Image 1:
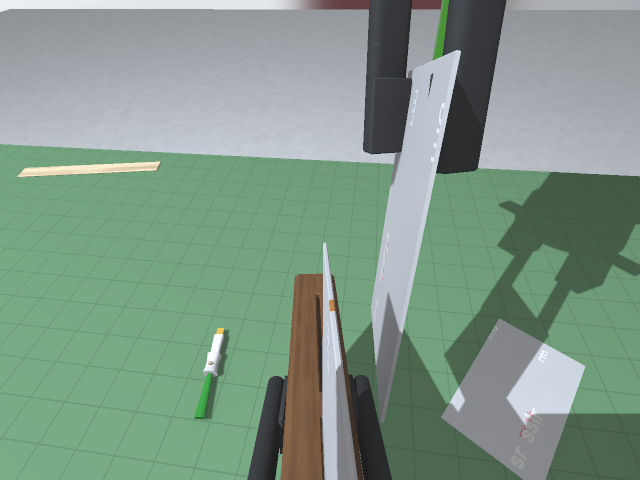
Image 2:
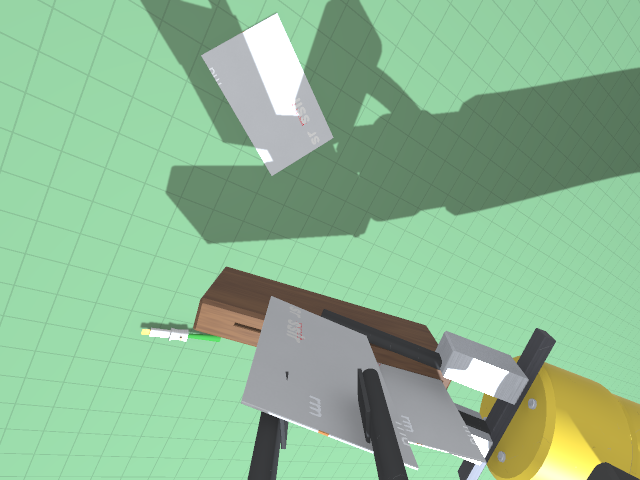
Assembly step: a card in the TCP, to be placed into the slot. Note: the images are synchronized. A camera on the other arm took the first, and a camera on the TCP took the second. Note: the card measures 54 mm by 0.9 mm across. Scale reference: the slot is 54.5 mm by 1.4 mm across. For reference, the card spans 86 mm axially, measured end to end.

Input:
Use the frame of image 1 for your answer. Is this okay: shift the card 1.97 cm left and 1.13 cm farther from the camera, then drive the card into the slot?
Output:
No. Swing the card's tail end 5° left, pivoting on its tip. Turn it 7° counterclockwise, as seen from its tail end. Then make that move, and guide it straight in.

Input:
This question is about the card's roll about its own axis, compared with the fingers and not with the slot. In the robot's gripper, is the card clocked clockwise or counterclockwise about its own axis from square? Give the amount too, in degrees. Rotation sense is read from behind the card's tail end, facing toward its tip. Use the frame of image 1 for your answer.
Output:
27° clockwise
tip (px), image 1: (375, 352)
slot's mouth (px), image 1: (319, 332)
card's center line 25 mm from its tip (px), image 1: (387, 287)
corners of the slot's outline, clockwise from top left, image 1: (316, 294), (319, 294), (325, 388), (320, 388)
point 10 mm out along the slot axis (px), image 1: (319, 309)
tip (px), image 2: (319, 316)
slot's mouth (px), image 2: (284, 337)
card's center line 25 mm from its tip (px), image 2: (321, 338)
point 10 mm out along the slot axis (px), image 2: (282, 348)
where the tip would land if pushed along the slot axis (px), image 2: (319, 315)
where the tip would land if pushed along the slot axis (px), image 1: (375, 357)
